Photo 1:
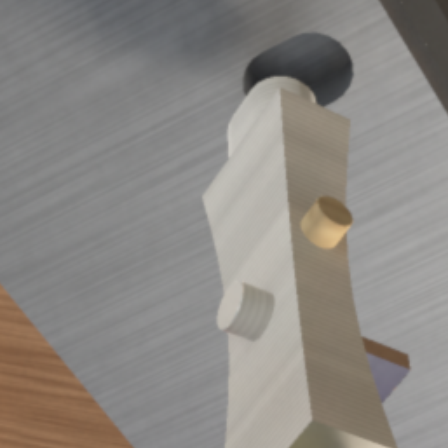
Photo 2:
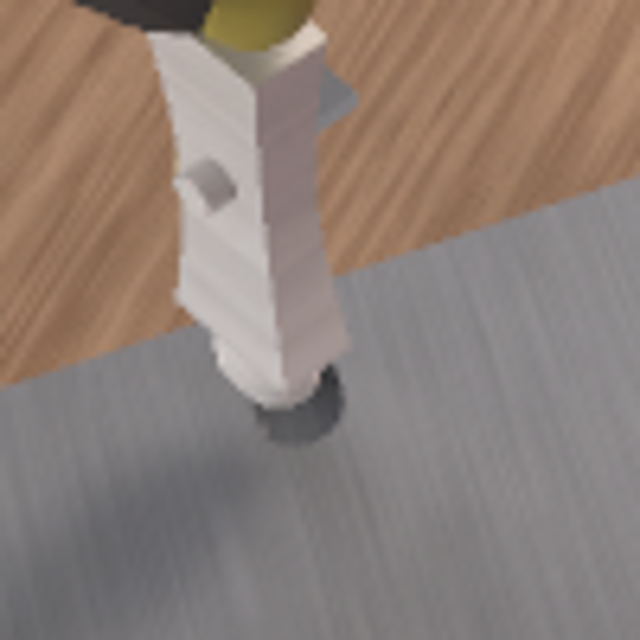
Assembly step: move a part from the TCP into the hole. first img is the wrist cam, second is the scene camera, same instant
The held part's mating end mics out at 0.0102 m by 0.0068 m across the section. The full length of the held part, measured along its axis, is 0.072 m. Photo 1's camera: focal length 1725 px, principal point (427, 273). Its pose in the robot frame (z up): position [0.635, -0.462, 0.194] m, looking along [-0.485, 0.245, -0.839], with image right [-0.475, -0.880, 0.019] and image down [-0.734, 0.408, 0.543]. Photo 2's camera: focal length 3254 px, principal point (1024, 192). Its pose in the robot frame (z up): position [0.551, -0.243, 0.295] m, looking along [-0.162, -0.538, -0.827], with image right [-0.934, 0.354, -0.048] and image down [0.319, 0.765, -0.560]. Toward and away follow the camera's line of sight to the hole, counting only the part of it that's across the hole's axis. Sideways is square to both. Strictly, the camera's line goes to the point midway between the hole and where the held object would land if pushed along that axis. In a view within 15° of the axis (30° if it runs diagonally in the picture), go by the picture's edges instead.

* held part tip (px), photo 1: (271, 116)
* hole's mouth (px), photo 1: (298, 77)
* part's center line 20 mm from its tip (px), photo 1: (283, 250)
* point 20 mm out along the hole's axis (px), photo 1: (288, 175)
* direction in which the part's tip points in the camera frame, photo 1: [-0.12, -0.66, 0.74]
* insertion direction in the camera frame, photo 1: [-0.02, -0.54, 0.84]
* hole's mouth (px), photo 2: (295, 393)
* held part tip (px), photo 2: (268, 367)
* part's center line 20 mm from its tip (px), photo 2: (253, 232)
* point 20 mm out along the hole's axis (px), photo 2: (242, 277)
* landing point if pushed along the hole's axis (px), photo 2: (290, 413)
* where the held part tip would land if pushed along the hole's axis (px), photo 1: (276, 77)

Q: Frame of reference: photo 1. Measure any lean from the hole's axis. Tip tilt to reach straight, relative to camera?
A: 8° away from the camera.

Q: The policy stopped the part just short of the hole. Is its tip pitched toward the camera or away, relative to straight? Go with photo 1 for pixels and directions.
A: Its tip is pitched toward the camera.

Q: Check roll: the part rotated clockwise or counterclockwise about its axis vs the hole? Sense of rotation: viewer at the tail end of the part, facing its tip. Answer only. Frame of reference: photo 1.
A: counterclockwise

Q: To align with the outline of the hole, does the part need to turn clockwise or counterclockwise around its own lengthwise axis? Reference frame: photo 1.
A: clockwise

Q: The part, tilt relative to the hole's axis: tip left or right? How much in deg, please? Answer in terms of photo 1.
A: 7 degrees left

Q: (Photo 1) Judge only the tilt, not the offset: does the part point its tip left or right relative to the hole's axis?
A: left

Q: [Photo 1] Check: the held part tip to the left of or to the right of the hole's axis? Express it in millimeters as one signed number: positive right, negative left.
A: -2

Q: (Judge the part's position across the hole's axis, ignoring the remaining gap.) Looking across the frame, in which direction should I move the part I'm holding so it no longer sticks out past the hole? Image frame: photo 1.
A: To the right.

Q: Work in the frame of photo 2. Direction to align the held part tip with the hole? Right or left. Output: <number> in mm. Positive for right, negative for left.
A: 1

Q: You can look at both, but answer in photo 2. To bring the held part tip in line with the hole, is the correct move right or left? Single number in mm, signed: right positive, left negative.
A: 1
